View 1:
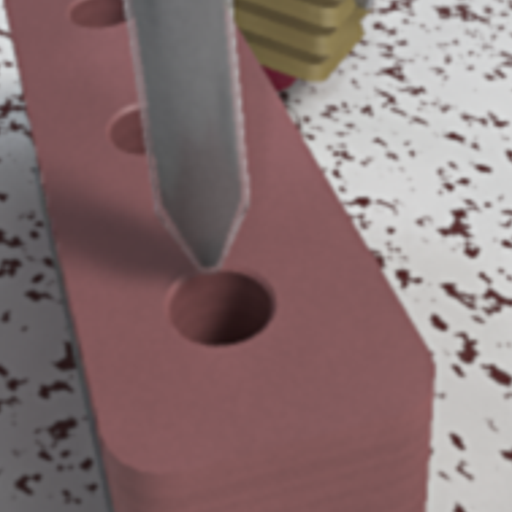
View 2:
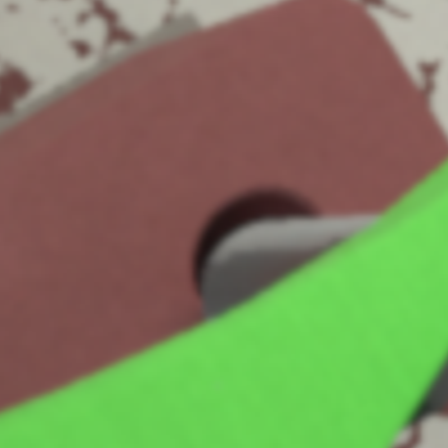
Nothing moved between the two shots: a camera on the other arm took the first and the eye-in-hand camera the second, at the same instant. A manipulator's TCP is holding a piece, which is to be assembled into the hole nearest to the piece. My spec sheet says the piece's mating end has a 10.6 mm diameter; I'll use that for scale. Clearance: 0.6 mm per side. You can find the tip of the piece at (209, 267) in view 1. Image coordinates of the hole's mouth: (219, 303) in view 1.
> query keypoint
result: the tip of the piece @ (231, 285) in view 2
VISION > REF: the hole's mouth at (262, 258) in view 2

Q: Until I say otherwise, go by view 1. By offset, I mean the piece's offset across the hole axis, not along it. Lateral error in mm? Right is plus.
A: -1 mm
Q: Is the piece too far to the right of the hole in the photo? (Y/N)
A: N
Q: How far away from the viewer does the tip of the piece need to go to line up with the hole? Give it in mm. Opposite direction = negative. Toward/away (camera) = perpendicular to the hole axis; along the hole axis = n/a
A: -4
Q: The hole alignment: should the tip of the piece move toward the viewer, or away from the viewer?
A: toward
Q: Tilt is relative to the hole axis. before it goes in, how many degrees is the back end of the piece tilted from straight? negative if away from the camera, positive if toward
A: -3.1°
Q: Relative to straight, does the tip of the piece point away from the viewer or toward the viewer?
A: toward
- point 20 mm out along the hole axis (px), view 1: (206, 167)
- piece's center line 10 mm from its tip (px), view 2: (268, 286)
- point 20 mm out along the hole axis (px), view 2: (352, 248)
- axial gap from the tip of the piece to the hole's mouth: 2 mm
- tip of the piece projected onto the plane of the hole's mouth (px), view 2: (223, 286)
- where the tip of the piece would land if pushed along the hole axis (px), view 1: (210, 279)
